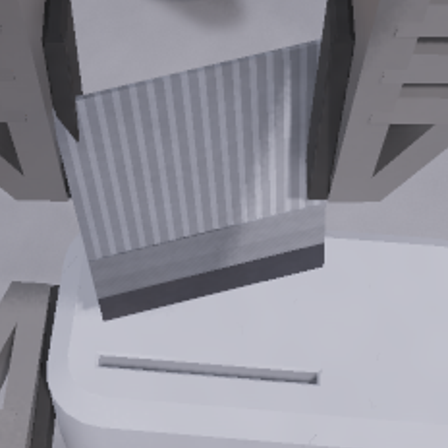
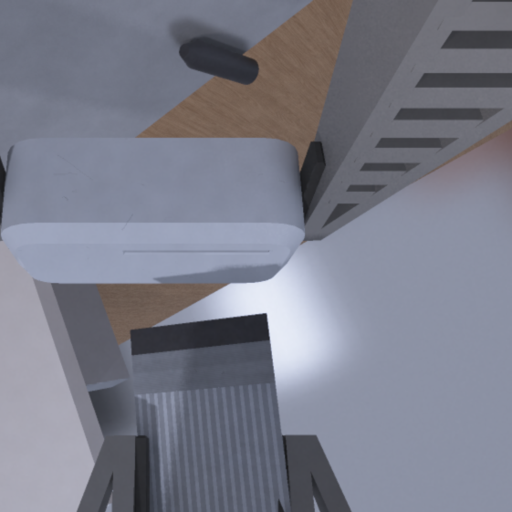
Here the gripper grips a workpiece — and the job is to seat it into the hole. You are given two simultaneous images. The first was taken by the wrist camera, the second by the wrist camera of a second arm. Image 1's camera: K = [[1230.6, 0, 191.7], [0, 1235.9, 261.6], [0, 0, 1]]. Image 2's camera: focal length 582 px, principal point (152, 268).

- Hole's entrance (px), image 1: (207, 368)
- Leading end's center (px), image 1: (213, 291)
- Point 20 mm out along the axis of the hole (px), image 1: (210, 271)
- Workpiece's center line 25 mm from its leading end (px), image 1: (195, 116)
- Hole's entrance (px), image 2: (197, 252)
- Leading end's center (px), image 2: (196, 321)
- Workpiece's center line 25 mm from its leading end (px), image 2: (212, 497)
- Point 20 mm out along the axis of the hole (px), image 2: (200, 387)
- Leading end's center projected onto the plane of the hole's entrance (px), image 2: (194, 260)
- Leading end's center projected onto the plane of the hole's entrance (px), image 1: (212, 337)
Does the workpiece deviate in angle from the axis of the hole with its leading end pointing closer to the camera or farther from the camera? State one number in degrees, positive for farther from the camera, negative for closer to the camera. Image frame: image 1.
-4
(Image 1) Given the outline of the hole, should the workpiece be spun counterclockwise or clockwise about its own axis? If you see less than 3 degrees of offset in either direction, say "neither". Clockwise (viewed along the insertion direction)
Clockwise
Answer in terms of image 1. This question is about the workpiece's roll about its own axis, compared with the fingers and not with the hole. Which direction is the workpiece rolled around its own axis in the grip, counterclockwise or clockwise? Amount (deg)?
Counterclockwise, 14 degrees
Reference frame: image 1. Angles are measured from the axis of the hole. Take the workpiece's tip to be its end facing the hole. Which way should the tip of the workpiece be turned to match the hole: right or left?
Left
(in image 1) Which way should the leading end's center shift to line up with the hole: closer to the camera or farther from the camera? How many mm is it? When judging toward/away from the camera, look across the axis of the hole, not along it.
Closer, 3 mm
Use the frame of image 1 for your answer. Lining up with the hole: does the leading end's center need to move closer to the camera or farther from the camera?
Closer
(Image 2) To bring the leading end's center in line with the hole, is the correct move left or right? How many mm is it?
0 mm
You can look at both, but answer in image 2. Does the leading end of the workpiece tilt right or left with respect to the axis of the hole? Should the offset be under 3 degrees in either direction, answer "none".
Left
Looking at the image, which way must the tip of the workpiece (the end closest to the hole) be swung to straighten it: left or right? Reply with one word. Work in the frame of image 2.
right
